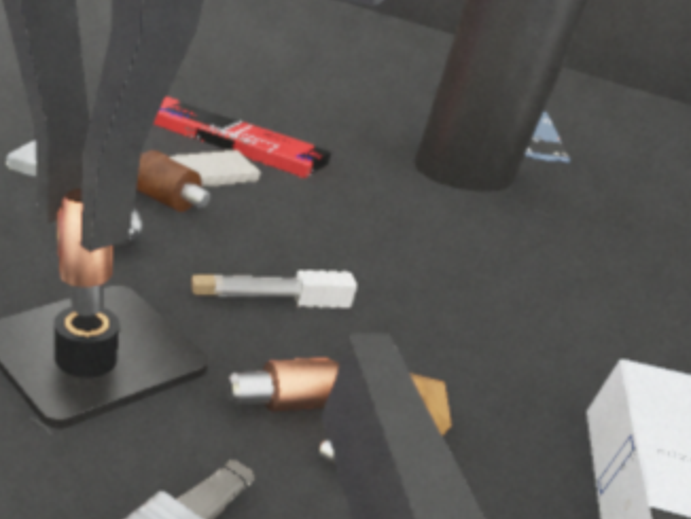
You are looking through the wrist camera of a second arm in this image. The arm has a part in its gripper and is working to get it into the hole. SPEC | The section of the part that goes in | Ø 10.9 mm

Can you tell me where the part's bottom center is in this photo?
[87, 310]

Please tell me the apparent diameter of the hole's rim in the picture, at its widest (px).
33 px

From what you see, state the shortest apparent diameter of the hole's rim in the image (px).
19 px

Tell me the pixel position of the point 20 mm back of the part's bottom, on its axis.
[85, 256]

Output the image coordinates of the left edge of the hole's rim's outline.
[70, 322]

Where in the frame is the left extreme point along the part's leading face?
[76, 310]

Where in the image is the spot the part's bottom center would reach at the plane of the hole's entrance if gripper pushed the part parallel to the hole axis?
[87, 322]

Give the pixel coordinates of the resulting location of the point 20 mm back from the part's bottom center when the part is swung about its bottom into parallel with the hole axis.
[89, 257]

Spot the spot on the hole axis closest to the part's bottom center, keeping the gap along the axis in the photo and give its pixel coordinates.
[87, 310]
